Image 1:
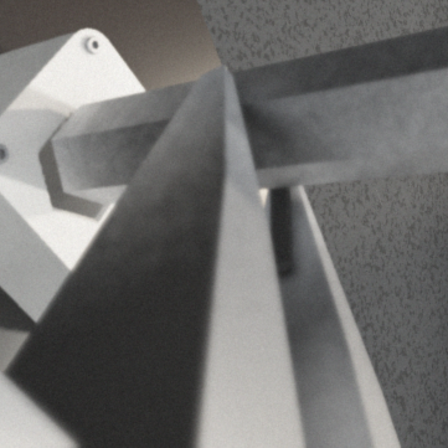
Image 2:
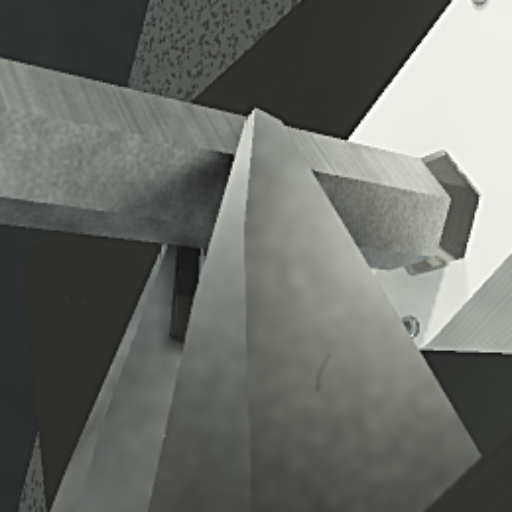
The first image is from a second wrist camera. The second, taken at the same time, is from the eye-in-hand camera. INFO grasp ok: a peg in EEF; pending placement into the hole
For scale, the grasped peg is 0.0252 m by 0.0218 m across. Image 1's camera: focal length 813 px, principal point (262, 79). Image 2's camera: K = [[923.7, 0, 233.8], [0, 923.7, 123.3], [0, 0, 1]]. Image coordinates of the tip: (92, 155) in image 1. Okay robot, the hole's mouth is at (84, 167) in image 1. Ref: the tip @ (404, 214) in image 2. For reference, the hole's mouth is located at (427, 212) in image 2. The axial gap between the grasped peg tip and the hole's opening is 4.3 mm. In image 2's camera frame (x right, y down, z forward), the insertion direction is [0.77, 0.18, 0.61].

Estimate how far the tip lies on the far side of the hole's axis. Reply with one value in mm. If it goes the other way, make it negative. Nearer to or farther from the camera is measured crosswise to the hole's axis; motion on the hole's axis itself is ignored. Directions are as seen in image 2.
2.5

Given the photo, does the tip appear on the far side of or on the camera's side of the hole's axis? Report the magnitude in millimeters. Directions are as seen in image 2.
far side, 2.5 mm

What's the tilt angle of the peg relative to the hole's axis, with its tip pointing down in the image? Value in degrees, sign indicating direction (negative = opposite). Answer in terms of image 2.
0.0

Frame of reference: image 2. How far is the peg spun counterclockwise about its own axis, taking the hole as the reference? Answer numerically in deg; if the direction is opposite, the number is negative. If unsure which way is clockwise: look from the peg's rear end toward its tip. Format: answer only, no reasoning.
-0.4

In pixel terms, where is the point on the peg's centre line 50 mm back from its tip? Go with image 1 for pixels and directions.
(250, 130)

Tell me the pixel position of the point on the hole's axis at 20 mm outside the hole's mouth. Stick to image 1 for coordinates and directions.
(139, 159)

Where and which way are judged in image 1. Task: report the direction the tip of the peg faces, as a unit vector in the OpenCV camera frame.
[-0.78, 0.16, 0.61]

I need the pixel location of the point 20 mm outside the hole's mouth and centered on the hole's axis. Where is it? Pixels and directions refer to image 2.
(364, 201)

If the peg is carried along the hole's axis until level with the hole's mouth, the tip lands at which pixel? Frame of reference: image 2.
(417, 216)

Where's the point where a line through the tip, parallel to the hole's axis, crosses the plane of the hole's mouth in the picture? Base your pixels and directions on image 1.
(81, 156)
